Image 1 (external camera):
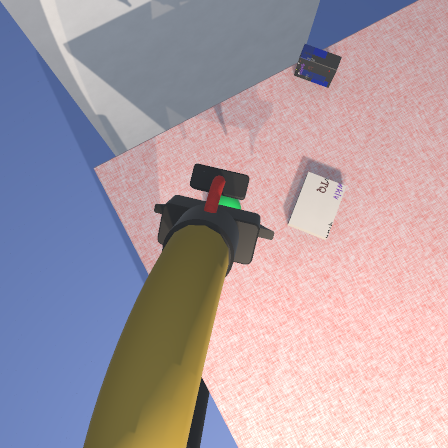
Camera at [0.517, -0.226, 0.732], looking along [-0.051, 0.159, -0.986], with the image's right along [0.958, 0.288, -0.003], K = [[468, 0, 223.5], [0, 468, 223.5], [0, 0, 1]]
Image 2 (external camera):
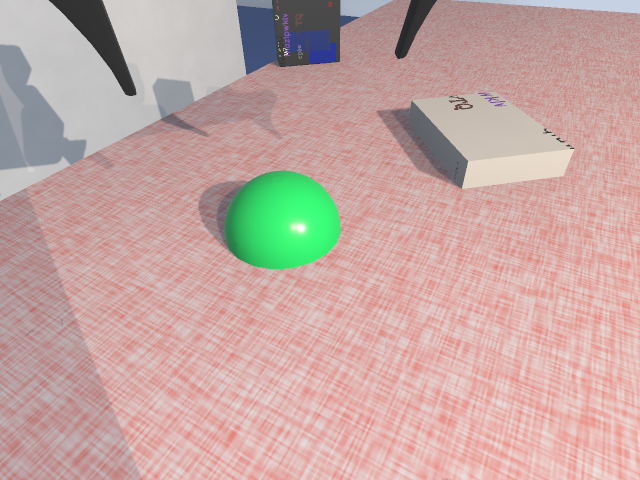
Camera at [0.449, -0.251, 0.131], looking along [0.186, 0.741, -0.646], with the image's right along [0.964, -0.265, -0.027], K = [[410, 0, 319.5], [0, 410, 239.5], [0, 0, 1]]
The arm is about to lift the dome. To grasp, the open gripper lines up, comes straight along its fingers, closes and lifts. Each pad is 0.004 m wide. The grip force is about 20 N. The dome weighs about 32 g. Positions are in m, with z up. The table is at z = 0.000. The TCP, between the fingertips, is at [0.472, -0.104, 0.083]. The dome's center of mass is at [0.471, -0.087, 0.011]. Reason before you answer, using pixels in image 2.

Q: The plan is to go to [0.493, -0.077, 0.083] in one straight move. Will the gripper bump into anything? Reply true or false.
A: Path of the gripper's tip: [275, 72] to [313, 45]
Height above the table: 0.083 m to 0.083 m
Nothing is in the way.
Answer: false
